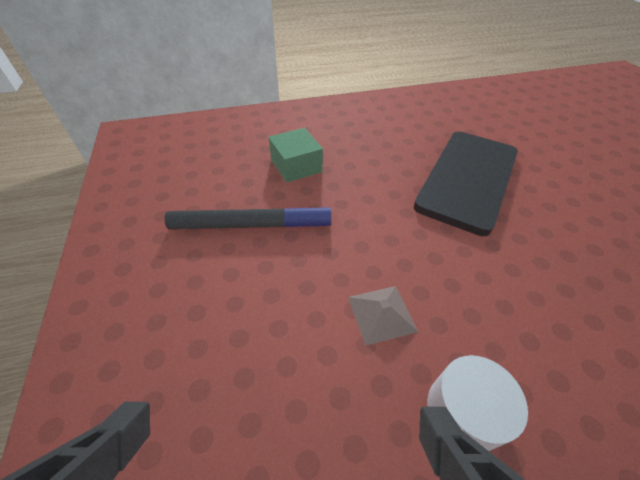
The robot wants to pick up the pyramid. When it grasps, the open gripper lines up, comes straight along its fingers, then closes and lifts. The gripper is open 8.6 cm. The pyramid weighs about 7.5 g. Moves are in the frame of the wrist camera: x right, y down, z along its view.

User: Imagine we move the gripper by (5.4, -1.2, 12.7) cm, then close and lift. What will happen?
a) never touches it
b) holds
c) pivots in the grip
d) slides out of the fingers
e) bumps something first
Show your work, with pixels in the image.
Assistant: Open fingertips: (320, 305) and (442, 307)
Their height above the table: 0.8 cm
Way in: clear.
The fingers overlap it by 0.9 cm from their tips.
They meet a corner or a slope.
That's too steep for friction to hold.
Answer: d

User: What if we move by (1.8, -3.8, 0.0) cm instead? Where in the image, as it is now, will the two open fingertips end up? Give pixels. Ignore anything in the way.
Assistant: (207, 299) and (476, 304)

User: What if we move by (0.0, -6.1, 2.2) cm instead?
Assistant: (179, 230) and (402, 234)

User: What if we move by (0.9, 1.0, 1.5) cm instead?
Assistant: (195, 422) and (430, 426)

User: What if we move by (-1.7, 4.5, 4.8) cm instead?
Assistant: (167, 459) and (351, 462)
